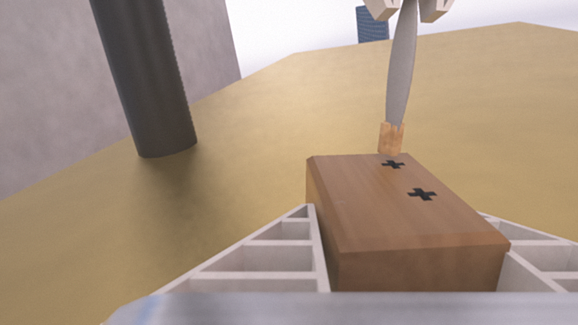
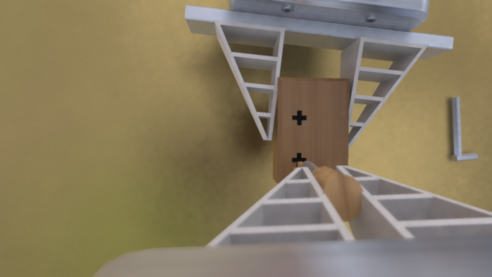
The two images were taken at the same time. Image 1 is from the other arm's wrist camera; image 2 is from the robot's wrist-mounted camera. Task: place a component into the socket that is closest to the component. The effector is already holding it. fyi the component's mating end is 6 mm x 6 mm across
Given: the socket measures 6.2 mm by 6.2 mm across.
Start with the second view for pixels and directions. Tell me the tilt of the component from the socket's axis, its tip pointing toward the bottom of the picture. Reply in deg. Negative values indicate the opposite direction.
0
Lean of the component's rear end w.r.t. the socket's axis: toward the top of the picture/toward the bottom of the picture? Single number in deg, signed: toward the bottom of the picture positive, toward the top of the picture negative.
0
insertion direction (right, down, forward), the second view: [-0.05, -0.02, 1.00]
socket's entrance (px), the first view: [393, 164]
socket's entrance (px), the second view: [299, 160]
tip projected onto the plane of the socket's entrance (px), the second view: [299, 168]
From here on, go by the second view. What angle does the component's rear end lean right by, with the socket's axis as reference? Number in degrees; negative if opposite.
-2
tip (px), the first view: [388, 152]
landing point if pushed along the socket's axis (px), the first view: [388, 159]
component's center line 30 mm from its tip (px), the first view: [405, 35]
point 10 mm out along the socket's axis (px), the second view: [304, 162]
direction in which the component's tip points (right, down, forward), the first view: [-0.04, 0.94, 0.35]
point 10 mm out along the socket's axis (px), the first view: [396, 127]
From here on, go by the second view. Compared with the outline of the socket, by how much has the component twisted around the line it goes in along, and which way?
Anticlockwise, 9°.
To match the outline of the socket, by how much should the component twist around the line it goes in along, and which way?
Clockwise, 9°.
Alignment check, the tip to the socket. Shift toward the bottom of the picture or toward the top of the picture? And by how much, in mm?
up, 3.5 mm
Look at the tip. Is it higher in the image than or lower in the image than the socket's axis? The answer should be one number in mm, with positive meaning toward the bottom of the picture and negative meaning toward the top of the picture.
+3.5
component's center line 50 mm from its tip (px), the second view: [336, 193]
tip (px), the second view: [300, 168]
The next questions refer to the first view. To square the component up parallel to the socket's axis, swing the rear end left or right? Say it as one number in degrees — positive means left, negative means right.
+2
